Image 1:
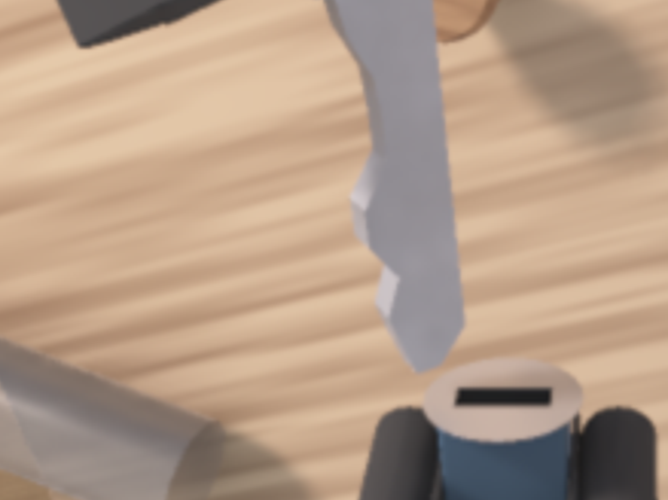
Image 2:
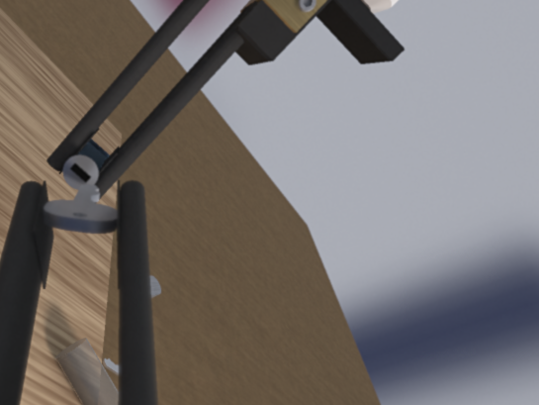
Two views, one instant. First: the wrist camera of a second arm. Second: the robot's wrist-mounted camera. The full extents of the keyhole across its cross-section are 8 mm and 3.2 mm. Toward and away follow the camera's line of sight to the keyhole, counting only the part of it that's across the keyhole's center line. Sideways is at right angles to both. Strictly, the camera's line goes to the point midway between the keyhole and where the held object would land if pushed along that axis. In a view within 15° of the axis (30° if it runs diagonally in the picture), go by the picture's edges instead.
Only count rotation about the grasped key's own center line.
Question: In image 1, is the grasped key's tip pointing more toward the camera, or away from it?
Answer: Away
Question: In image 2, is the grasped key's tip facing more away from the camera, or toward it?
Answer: Away
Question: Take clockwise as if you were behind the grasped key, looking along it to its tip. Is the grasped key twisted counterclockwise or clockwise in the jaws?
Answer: Clockwise
